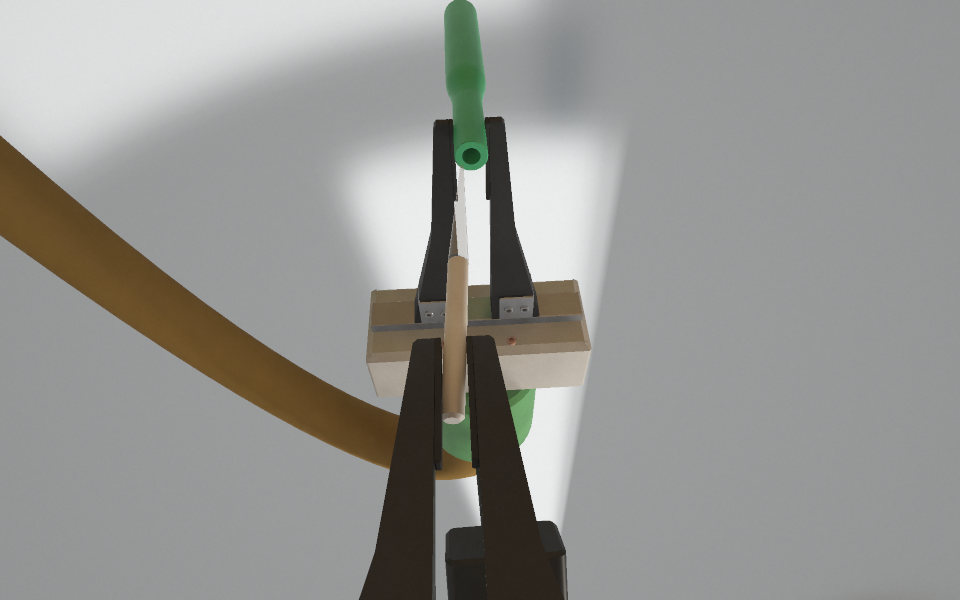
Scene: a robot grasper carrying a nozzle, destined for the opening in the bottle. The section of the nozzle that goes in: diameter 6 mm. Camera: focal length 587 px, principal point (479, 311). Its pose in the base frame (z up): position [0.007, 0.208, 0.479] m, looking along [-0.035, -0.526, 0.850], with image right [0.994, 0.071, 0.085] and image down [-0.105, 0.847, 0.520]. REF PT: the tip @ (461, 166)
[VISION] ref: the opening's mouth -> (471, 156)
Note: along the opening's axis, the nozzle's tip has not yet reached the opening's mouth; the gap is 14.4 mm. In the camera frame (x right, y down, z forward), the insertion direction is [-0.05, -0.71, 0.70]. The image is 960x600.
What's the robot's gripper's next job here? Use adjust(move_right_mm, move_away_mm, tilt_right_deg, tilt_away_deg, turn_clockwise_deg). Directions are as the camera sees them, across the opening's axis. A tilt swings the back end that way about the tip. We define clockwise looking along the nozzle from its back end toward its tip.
adjust(3.5, 4.9, 4, -11, 0)
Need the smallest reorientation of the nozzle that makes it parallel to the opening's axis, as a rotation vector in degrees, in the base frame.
[-11, -1, -4]
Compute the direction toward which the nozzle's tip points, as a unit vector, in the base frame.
[0.08, -1.00, 0.03]
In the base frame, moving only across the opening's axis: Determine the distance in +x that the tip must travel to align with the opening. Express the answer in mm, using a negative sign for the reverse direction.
3.2
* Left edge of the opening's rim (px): (462, 157)
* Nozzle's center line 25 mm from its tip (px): (459, 224)
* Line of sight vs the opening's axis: 31°
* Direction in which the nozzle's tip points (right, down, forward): [0.01, -0.84, 0.55]
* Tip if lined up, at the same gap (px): (473, 178)
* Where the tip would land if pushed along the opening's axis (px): (460, 144)
